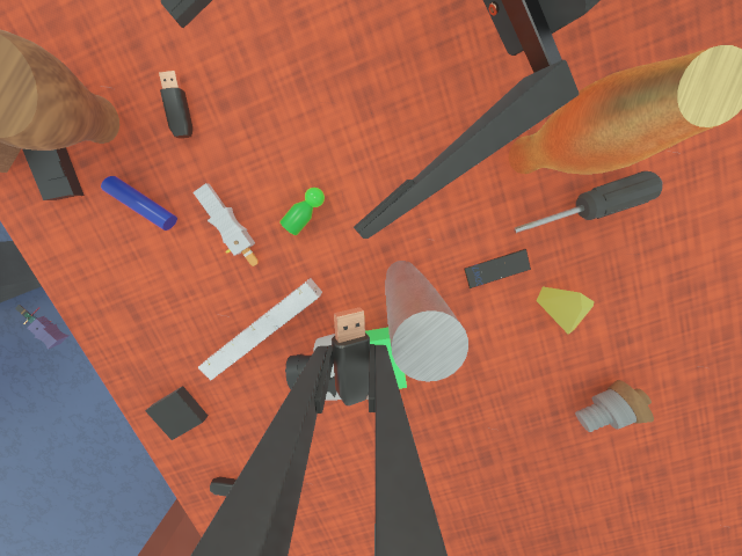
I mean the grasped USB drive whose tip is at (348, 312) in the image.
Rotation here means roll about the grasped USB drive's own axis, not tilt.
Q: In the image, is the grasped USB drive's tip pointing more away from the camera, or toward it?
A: toward

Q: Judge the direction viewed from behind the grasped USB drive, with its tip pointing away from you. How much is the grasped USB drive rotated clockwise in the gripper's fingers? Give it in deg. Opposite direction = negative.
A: 26.1

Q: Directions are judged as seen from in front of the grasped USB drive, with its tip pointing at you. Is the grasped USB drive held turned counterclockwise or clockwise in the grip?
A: counterclockwise

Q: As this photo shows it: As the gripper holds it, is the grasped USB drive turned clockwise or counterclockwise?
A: counterclockwise
